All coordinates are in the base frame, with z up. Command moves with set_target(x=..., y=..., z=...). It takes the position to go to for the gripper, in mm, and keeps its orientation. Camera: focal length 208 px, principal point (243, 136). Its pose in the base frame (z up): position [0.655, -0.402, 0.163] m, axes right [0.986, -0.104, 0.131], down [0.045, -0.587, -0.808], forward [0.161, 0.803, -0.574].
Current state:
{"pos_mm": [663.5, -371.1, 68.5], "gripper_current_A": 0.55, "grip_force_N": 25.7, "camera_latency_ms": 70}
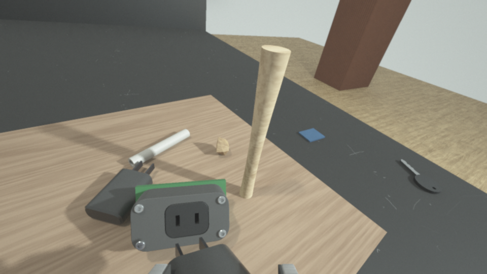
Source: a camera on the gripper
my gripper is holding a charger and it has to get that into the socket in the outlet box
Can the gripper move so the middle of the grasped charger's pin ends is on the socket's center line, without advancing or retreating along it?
set_target(x=662.6, y=-370.7, z=69.2)
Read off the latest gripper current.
0.55 A
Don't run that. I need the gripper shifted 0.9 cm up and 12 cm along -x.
set_target(x=543.5, y=-371.1, z=77.5)
